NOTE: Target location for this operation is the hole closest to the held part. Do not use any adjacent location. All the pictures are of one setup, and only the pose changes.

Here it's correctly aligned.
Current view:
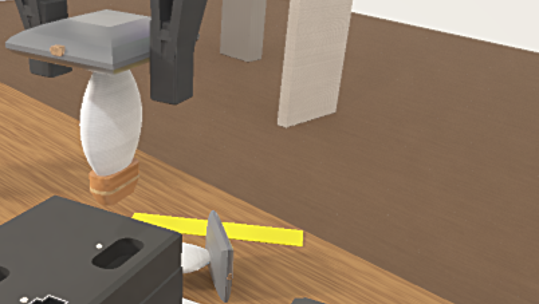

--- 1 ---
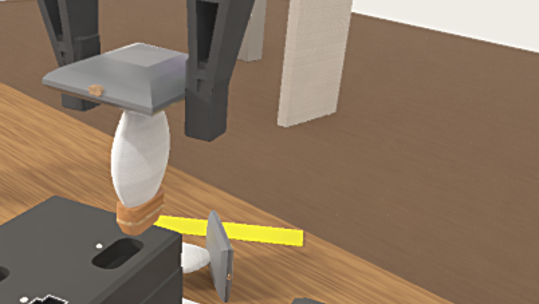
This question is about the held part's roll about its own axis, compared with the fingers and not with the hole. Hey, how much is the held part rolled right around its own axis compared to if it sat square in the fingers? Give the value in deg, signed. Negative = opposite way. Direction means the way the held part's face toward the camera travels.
0.0
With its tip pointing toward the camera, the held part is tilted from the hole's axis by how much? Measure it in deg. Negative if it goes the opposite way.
-1.3
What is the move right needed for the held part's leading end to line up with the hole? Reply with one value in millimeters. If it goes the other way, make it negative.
-8.3
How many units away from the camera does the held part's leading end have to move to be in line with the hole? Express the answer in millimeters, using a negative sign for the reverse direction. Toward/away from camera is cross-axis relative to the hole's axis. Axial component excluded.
5.3
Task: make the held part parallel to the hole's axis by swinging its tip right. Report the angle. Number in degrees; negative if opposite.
1.8
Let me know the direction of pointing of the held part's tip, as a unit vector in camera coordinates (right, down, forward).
[-0.10, 0.83, 0.55]

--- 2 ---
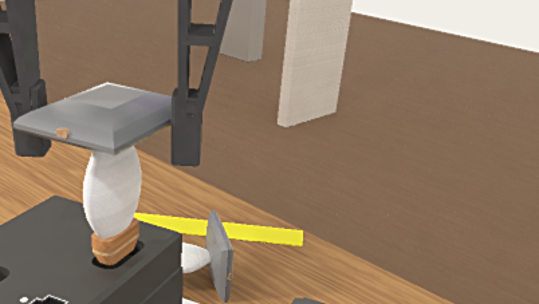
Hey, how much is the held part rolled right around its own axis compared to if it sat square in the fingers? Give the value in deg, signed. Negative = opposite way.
-25.7
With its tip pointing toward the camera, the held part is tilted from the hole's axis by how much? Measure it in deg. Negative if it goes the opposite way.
0.0
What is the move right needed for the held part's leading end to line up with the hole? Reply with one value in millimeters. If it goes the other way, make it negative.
0.6
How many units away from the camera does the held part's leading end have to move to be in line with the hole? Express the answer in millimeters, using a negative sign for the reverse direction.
0.8
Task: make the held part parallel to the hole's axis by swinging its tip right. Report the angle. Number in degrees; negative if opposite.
0.0
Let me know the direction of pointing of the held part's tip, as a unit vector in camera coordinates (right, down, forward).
[-0.06, 0.84, 0.54]

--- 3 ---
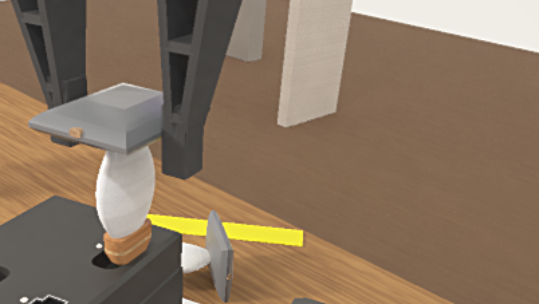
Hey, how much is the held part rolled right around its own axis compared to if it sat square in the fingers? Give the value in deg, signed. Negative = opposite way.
0.0
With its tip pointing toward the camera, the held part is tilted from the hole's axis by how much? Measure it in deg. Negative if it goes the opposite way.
0.0
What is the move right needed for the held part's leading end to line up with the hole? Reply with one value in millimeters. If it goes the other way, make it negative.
-3.9
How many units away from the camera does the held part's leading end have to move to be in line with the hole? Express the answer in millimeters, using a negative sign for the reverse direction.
1.2
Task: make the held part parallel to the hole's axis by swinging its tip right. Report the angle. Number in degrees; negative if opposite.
0.1
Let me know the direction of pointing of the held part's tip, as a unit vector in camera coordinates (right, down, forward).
[-0.07, 0.84, 0.54]

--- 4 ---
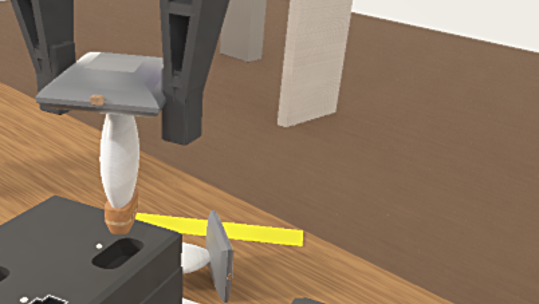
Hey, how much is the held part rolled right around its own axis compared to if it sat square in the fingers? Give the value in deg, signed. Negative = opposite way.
20.6
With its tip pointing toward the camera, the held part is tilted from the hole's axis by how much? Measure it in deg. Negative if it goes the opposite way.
0.0
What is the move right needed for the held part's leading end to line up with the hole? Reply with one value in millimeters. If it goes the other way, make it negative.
-2.1
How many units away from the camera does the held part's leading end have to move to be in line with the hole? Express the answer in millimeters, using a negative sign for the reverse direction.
-5.7
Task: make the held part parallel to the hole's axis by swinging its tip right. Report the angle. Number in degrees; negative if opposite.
0.0
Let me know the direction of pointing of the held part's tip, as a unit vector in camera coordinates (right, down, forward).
[-0.06, 0.84, 0.54]

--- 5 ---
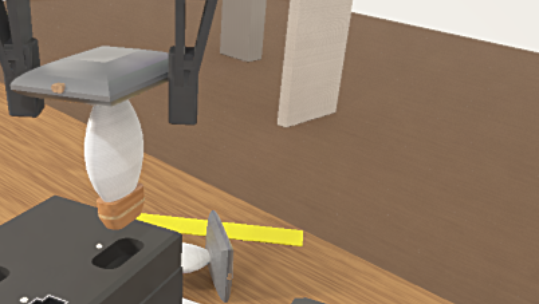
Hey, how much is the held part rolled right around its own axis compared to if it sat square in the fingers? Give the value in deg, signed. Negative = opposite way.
-27.8
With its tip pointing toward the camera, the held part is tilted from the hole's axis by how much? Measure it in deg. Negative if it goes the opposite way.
2.5
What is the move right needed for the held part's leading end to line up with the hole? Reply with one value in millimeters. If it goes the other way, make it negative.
-2.4
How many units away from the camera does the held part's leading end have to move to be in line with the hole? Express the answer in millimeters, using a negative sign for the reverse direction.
-4.5
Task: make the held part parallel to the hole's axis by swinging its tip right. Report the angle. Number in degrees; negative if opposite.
-4.1
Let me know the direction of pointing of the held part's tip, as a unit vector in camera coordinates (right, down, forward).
[0.01, 0.86, 0.52]

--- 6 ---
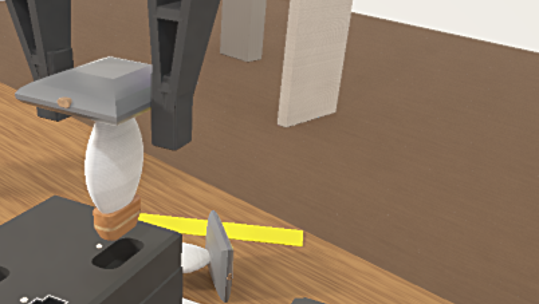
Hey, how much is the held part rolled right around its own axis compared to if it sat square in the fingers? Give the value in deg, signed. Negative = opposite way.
0.0
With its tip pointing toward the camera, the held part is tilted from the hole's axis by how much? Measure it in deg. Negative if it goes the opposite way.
0.0
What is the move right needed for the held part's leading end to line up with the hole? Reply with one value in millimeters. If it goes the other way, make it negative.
-0.4
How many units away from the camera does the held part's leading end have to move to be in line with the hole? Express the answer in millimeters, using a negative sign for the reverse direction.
-2.8
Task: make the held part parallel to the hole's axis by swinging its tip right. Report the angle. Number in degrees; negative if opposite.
0.0
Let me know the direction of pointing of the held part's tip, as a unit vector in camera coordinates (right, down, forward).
[-0.06, 0.84, 0.54]

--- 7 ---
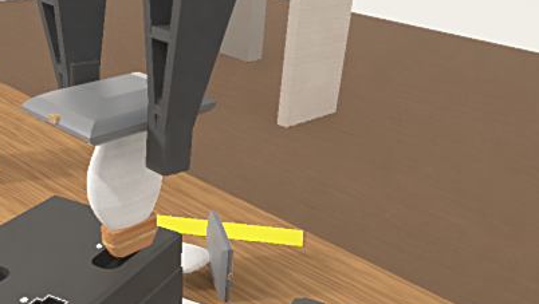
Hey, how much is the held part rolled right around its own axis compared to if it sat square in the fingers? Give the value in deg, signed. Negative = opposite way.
-1.0
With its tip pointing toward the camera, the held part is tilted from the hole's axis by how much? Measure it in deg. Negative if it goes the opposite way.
-0.4
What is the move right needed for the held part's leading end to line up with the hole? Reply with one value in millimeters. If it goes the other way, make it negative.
-4.8
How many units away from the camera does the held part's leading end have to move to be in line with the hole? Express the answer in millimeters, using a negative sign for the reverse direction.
3.9
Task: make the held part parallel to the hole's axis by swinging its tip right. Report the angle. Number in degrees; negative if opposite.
-2.1
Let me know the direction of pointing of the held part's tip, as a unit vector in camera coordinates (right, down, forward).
[-0.03, 0.83, 0.55]
